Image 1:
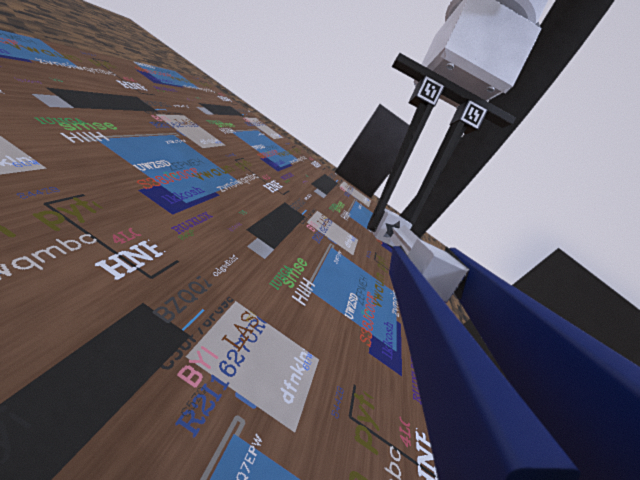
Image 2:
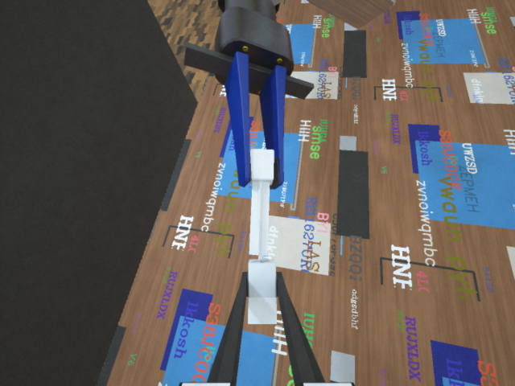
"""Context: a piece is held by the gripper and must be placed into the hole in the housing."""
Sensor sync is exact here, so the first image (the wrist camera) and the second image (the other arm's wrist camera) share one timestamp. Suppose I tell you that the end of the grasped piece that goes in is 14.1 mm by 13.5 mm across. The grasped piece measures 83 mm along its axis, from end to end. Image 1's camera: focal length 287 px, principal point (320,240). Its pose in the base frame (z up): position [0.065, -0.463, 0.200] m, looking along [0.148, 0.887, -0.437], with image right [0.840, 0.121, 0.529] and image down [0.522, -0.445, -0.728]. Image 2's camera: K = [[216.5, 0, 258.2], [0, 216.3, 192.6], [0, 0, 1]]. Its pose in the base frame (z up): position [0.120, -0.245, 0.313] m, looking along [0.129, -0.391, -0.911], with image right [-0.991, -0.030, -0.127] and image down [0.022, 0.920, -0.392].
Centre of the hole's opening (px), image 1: (393,231)
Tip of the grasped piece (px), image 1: (399,233)
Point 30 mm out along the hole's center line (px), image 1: (405,242)
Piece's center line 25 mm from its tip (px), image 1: (408,243)
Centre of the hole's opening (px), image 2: (262,261)
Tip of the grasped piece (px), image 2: (258,254)
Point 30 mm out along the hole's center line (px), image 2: (261,222)
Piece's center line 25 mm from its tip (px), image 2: (259,222)
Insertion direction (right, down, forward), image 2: [0.00, 0.99, -0.17]
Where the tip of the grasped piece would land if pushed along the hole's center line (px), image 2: (258,261)
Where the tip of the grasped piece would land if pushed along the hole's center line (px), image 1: (397,232)
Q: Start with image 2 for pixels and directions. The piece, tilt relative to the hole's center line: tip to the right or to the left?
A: Left
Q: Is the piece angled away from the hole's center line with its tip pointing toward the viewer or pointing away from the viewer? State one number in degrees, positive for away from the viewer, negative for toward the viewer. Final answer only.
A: -1
